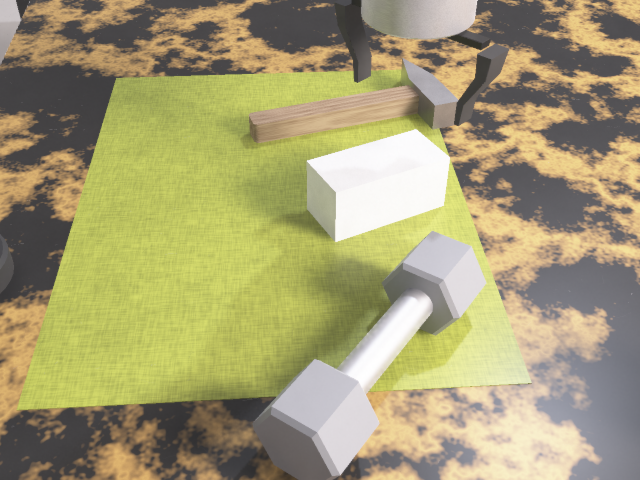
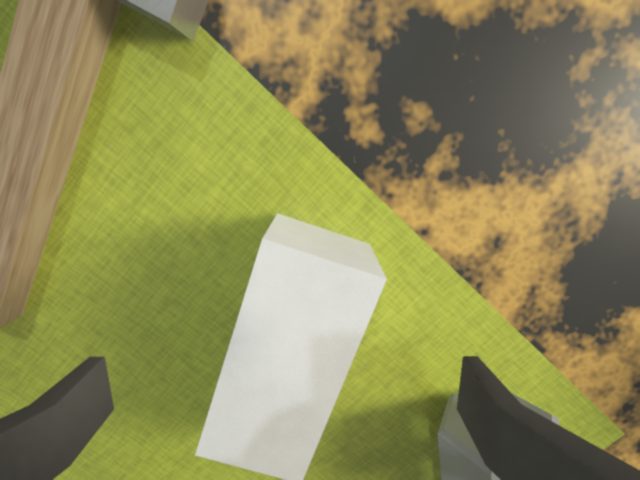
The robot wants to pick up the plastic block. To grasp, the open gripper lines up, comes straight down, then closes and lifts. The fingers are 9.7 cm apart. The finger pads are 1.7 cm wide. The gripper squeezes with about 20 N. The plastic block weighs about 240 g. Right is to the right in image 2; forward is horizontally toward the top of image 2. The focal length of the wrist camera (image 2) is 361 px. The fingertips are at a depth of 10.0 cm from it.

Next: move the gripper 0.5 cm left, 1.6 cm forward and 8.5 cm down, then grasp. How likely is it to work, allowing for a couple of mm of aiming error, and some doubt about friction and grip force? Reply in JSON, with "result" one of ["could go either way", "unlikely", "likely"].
{"result": "likely"}

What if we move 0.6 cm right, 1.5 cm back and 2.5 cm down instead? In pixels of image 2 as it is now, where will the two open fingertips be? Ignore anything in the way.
(172, 375) and (444, 374)

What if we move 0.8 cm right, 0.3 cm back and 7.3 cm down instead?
(213, 289) and (418, 289)

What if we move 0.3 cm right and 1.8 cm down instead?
(149, 347) and (446, 347)

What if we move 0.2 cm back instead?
(111, 391) and (459, 391)

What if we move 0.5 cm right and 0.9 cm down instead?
(141, 364) and (463, 364)

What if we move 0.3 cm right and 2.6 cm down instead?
(159, 335) and (439, 334)

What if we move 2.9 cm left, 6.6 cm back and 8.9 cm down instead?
(165, 383) and (338, 383)
